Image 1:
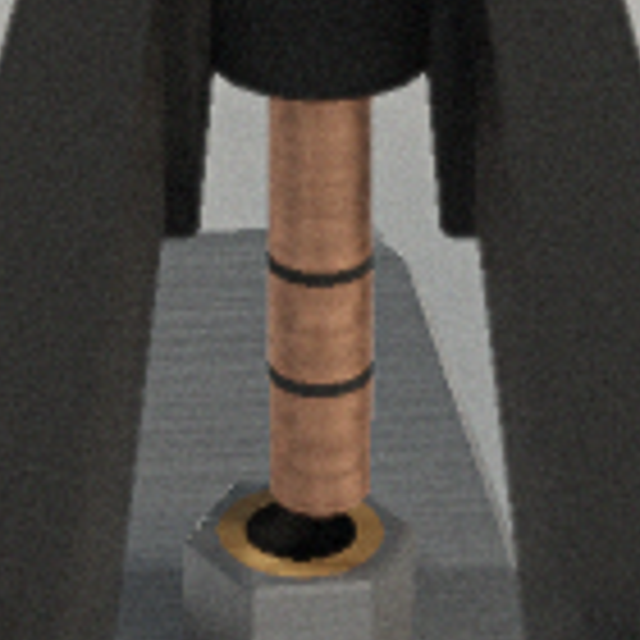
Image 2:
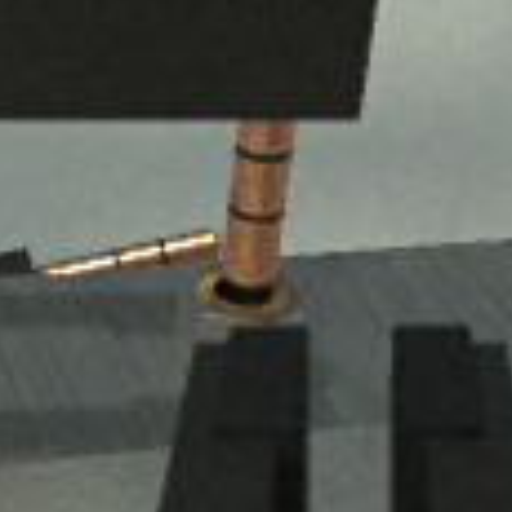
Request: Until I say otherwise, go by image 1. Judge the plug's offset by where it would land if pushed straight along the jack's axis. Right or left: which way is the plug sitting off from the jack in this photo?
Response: right
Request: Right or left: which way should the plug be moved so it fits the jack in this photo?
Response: left
